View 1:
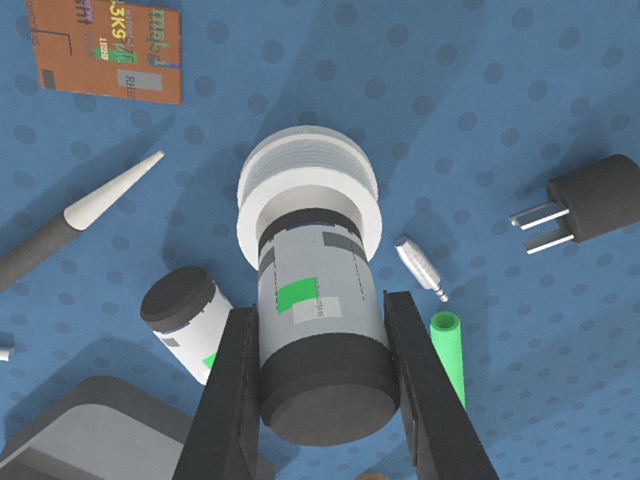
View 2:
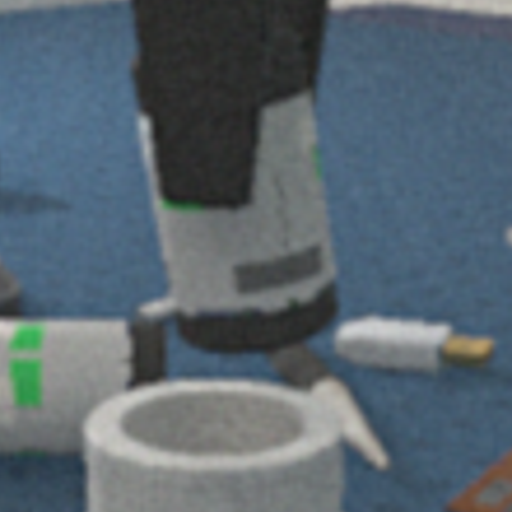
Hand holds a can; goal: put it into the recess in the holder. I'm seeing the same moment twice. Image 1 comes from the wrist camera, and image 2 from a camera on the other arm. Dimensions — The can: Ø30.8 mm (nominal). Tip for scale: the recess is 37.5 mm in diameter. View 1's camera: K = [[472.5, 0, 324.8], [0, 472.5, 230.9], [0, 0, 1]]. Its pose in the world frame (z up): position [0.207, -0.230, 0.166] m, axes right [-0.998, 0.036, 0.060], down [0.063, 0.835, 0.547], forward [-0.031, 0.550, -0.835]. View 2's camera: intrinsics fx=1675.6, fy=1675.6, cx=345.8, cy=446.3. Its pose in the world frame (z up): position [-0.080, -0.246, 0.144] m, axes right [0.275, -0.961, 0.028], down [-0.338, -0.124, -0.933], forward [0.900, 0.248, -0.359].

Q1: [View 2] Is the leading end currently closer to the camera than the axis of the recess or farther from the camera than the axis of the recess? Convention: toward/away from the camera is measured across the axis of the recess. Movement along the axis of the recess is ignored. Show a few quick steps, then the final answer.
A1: View 2: leading end at (260, 331), recess at (215, 421)
View 1: leading end at (309, 243), recess at (310, 233)
Let g be the gap along the axis, d the offset away from view 2's camera, and s the offset to the right in view 2
s ≈ 8.6 mm
In view 2 it looks 17.0 mm out along the axis: 0.94 g + 0.35 d = 17.0
In view 1 it looks -0.3 mm across the axis (right is positive): -0.94 d - 0.33 s = -0.3
Solving: g = 19.1 mm, d = -2.7 mm
Answer: closer

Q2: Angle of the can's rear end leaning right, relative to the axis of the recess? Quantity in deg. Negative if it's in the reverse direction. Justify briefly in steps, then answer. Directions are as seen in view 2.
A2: Leading end at (260, 331)
20 mm back along its center line: (243, 228)
If it were straight, that would be at (261, 227)
The difference has a component of 17.5 px left
At about 5.44 px/mm, that's 17.5 / 5.44 = 3.2 mm
Its rear end leans asin(3.2 / 20) = 9° that way, so its leading end points right
Answer: -9

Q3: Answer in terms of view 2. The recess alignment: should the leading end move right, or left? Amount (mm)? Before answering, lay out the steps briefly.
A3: Leading end at (260, 331), recess at (215, 421)
Gap along the axis ≈ 19.2 mm
Pushed straight in, it lands at (259, 426)
Its miss has a component of 44.4 px right
Scale that way ≈ 5.19 px/mm
Offset = 44.4 / 5.19 = 8.6 mm
Answer: 8.6 mm left
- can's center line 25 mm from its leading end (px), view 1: (318, 309)
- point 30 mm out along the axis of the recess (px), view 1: (313, 290)
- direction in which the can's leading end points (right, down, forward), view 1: [-0.12, -0.66, 0.74]
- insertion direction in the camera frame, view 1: [-0.06, -0.55, 0.83]
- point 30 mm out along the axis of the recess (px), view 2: (215, 271)
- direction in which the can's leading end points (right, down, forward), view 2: [0.13, 0.92, 0.36]
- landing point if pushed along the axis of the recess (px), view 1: (307, 210)

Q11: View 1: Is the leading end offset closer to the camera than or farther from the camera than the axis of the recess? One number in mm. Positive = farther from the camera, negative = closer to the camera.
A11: -8.9

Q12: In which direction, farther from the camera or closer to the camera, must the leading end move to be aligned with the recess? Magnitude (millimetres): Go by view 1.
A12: 8.9 mm farther
